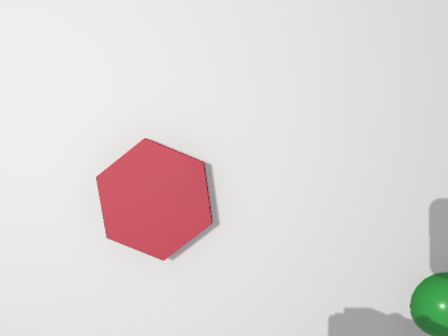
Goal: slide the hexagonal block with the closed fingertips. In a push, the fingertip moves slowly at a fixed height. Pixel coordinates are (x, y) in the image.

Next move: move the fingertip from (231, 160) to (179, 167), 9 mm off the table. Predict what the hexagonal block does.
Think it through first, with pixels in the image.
In the image, it goes mostly left.
The center of mass is at (155, 199).
The push's line passes above the center of mass.
Pushing left, above the center of mass, turns it counterclockwise.
Answer: It slides, and turns counterclockwise by about 10° (seen from above).
